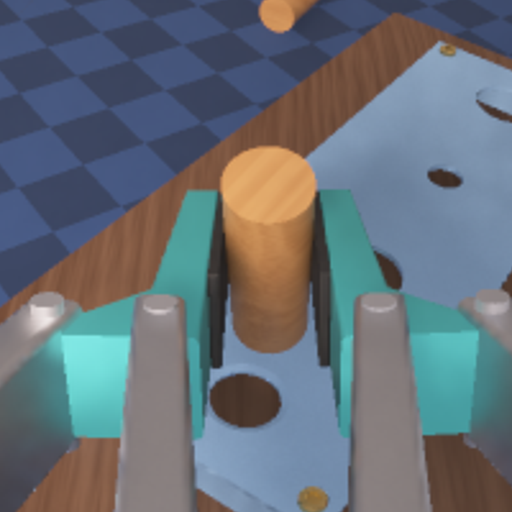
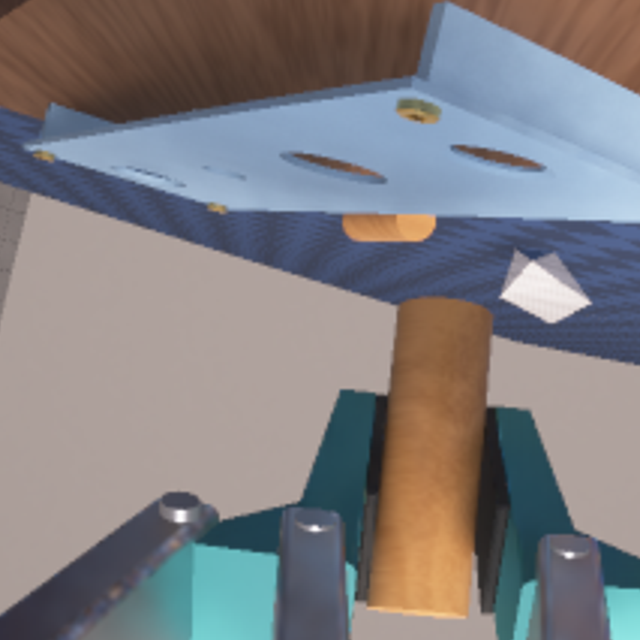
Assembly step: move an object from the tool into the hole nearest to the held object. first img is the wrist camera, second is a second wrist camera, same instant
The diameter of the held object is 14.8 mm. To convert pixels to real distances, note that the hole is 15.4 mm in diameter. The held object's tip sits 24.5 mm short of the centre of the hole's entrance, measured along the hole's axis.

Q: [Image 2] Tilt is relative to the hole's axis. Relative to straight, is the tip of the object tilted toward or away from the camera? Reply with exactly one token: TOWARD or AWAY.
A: AWAY

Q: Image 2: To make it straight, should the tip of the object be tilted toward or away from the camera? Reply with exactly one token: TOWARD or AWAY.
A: TOWARD
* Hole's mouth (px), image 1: (245, 396)
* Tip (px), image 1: (269, 319)
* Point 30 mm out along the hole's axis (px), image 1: (259, 299)
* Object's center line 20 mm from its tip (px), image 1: (269, 267)
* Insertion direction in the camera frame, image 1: [-0.13, 0.84, 0.53]
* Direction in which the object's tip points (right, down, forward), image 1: [-0.03, 0.67, 0.74]
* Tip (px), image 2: (445, 313)
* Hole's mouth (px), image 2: (496, 163)
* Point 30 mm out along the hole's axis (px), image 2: (454, 352)
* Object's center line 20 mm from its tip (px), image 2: (433, 442)
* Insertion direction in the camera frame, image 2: [0.22, -0.97, 0.10]
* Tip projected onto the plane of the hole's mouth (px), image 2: (480, 159)
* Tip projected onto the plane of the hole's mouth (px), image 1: (258, 397)

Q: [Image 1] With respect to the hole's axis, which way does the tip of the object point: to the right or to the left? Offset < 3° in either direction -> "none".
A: Right

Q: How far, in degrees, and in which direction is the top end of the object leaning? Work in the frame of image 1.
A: 4.5° to the left
